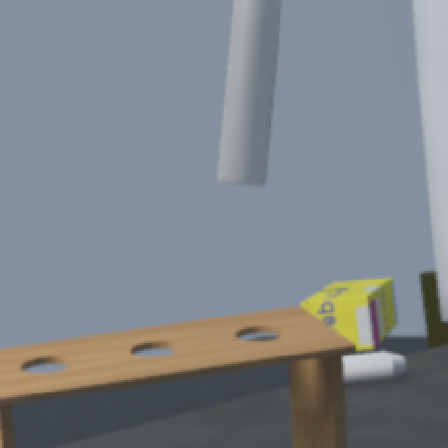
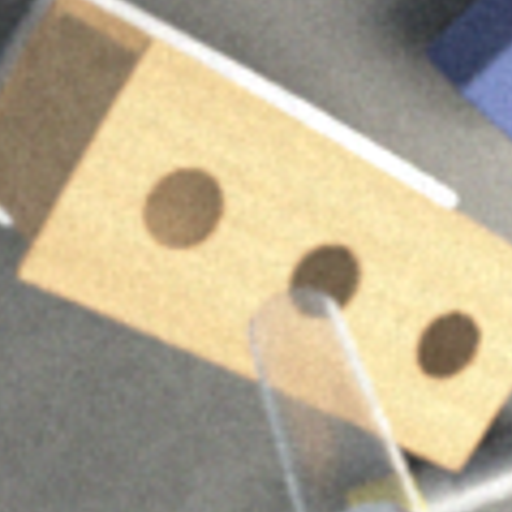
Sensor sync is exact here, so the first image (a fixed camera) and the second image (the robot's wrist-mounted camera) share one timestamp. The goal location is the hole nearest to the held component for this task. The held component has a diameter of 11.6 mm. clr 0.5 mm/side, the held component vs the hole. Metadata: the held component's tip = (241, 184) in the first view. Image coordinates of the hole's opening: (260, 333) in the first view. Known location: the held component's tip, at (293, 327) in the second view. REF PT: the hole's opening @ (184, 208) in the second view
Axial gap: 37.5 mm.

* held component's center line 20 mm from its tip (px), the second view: (321, 406)
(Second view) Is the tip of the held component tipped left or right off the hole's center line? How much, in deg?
16° right
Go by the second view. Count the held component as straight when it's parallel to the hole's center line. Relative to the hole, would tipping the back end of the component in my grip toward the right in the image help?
Yes
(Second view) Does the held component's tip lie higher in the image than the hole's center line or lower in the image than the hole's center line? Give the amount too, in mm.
3.2 mm lower
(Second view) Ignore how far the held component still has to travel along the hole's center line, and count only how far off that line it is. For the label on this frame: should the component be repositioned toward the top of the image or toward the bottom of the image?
Top
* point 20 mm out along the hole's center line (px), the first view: (255, 255)
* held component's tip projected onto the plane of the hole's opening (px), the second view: (184, 229)
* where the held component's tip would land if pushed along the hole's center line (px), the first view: (250, 331)
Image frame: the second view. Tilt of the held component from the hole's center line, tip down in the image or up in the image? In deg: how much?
1° up
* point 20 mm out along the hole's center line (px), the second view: (238, 255)
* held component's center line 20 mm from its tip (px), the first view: (248, 102)
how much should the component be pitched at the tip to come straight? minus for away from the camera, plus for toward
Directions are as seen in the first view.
-13°
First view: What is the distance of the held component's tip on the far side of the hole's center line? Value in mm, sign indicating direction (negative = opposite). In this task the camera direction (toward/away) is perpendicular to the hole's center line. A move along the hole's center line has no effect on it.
+2.0
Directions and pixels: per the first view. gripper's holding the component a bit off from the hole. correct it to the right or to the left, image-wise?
to the right
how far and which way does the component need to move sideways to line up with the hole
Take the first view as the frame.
2.5 mm right
